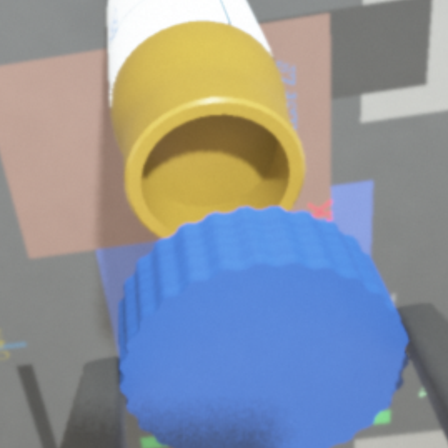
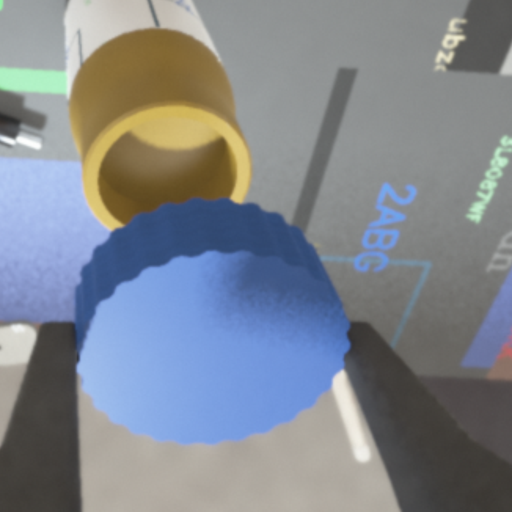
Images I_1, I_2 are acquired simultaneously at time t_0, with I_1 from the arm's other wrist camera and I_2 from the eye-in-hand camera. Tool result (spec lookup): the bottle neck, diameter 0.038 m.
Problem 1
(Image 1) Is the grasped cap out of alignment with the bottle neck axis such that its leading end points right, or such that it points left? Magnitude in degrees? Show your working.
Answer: Leading end at [247, 313]
10 mm back along its center line: [258, 357]
If it were straight, that would be at [258, 357]
The difference has a component of 0.0 px left
At about 6.55 px/mm, that's 0.0 / 6.55 = 0.0 mm
Its back end leans asin(0.0 / 10) = 0° that way
Final answer: 0 deg
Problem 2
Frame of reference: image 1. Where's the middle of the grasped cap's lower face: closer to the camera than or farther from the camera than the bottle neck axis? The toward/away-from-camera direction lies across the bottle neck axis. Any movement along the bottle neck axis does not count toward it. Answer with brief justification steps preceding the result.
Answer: Image 1: leading end at [247, 313], bottle neck at [214, 180]
Image 2: leading end at [197, 299], bottle neck at [167, 179]
Let g be the gap along the axis, d the offset away from image 1's camera, and s the offset to the right in image 1
s ≈ 0.0 mm
In image 1 it looks 22.7 mm out along the axis: 0.55 g + 0.84 d = 22.7
In image 2 it looks 21.7 mm out along the axis: 0.55 g - 0.81 d - 0.2 s = 21.7
Solving: g = 40.3 mm, d = 0.6 mm
Final answer: Farther
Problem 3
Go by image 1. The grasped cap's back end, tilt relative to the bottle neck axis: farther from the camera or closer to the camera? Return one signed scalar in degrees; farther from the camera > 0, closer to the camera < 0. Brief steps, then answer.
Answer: Leading end at [247, 313]
10 mm back along its center line: [258, 357]
If it were straight, that would be at [258, 357]
The difference has a component of 0.0 px closer to the camera
At about 4.6 px/mm, that's 0.0 / 4.6 = 0.0 mm
Its back end leans asin(0.0 / 10) = 0° that way
Final answer: 0
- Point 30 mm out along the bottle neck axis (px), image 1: [237, 271]
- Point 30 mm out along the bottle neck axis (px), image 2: [188, 265]
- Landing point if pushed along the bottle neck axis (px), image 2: [167, 176]
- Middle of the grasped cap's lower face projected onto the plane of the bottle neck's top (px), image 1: [215, 183]
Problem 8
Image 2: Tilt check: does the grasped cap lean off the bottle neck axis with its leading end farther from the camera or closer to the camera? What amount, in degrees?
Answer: 0 deg
